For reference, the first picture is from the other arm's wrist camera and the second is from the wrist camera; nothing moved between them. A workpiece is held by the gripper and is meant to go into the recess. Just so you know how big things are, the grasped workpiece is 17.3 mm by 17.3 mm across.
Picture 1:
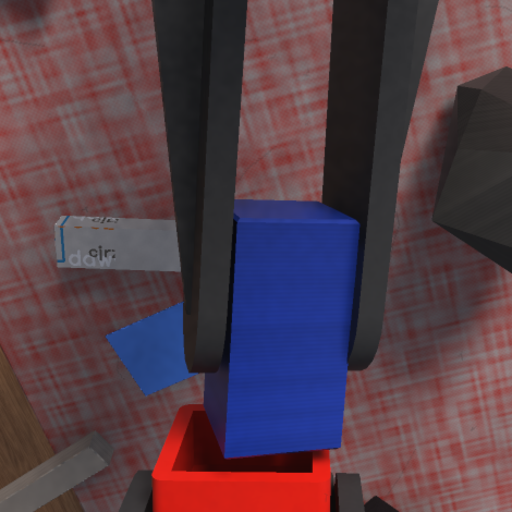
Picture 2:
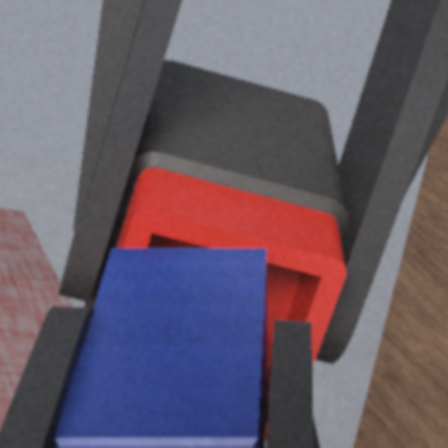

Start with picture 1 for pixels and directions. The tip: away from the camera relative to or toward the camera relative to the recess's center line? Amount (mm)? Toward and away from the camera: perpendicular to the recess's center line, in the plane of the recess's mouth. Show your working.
Picture 1: tip at (268,428), recess at (247,439)
Picture 2: tip at (191,314), recess at (212,329)
Let g be the gap along the axis, d the offset away from picture 1's camera, and s the offset to the right in picture 1
s ≈ 3.2 mm
In picture 1 it looks 1.5 mm out along the axis: 0.89 g + 0.45 d - 0.01 s = 1.5
In picture 2 it looks -1.6 mm out along the axis: 0.54 g + 0.82 d - 0.17 s = -1.6
Solving: g = 3.6 mm, d = -3.6 mm
So: Toward, 3.6 mm
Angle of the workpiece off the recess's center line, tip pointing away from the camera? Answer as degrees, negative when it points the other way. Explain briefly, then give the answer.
If it were straight, the workpiece would be seen about 64° from end-on
It's seen about 64° from end-on
Its rear end leans 64 - 64 = 0°
So: 0
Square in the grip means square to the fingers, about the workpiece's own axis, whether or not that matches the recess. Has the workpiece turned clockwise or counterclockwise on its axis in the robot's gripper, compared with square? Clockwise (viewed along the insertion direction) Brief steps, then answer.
Across its tip, its midline runs from (216,432) to (318,424)
Square in the fingers, that would run from (215,430) to (319,425)
So it's rolled about 4° counterclockwise
So: Counterclockwise
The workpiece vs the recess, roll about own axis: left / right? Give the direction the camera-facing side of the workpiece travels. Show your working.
Across its tip, its midline runs from (216,432) to (318,424)
Matched to the recess, that would run from (215,424) to (321,431)
So it's rolled about 18° right
So: Right
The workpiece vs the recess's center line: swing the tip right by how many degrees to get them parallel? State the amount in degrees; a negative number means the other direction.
+3
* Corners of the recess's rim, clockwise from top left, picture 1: (193,410), (311,412), (312,472), (171,471)
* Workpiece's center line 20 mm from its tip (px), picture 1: (276,303)
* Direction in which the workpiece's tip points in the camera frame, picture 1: [-0.07, 0.98, 0.18]
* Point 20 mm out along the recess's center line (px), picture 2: (209,441)
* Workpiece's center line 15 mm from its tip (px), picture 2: (179,394)
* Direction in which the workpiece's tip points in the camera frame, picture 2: [0.00, -0.26, 0.97]
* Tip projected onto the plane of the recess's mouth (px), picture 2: (192,297)
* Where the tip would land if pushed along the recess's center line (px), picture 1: (268,449)
